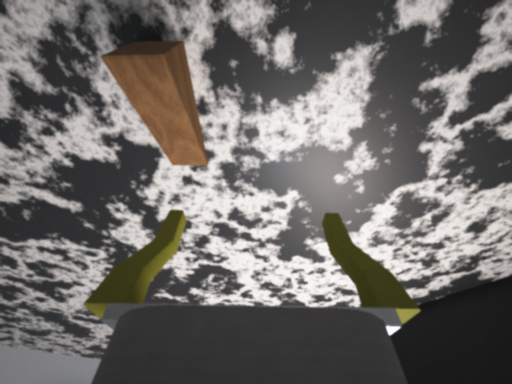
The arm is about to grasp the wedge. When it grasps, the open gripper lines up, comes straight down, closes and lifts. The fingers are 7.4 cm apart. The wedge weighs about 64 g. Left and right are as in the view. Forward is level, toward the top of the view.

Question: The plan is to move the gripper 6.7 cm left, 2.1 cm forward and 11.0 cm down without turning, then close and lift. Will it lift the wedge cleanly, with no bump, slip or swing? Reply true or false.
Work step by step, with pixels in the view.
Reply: Open fingertips: [132, 100] and [220, 102]
Their height above the table: 0.9 cm
Way in: clear.
The fingers overlap it by 2.5 cm from their tips.
Width at the pads: 3.7 cm
Once gripped, the pads press on it head-on.
Weight: about 64 g
Center of mass: [167, 102], 0.2 cm horizontally from the middle of where it's gripped
The pads can hold that.
Answer: true

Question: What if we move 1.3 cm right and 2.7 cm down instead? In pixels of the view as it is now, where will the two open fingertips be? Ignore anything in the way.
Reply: [217, 183] and [335, 185]
